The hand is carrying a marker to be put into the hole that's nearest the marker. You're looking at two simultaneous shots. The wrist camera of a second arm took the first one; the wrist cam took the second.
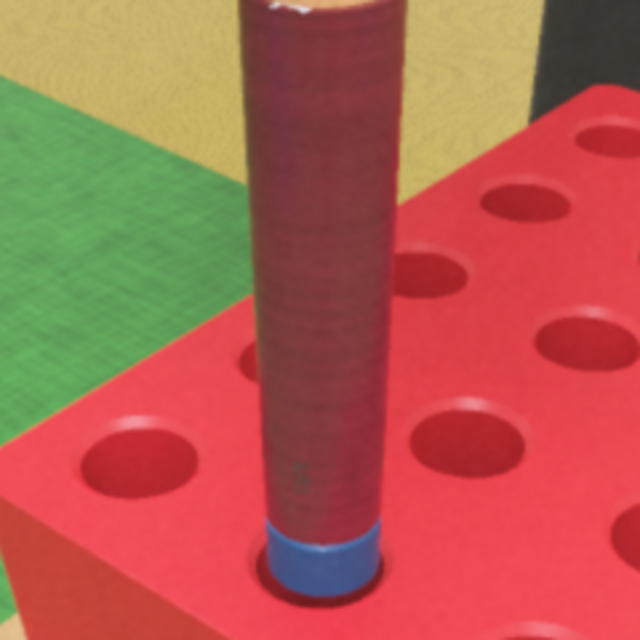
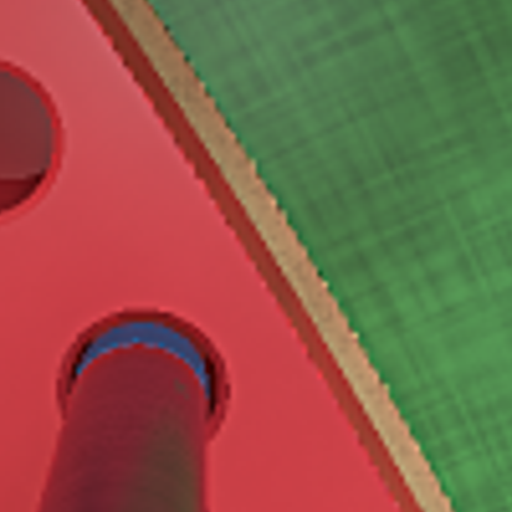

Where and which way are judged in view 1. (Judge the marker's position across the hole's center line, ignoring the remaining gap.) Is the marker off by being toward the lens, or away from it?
Toward the lens, 1.3 mm.
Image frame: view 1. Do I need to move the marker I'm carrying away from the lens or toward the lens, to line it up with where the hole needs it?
I need to move it away from the lens.
